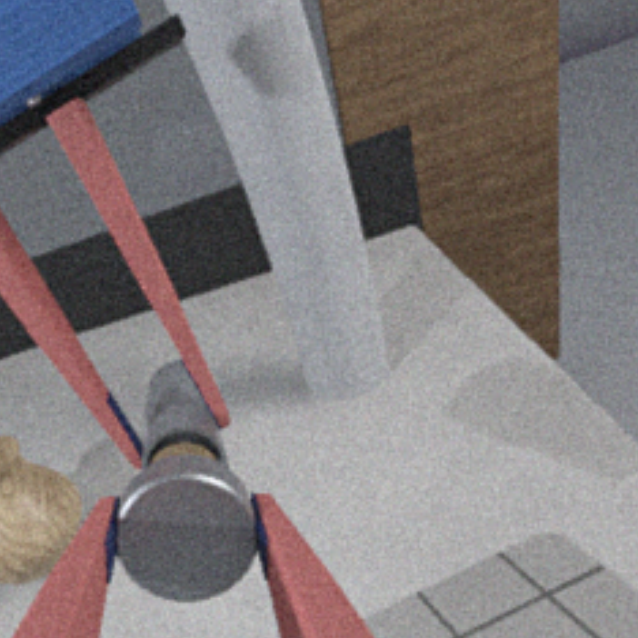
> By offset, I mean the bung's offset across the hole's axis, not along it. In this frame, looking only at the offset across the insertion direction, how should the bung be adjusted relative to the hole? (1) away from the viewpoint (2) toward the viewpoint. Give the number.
1
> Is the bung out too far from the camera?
No
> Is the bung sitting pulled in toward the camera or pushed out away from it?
Pulled in toward the camera, 4.9 mm.
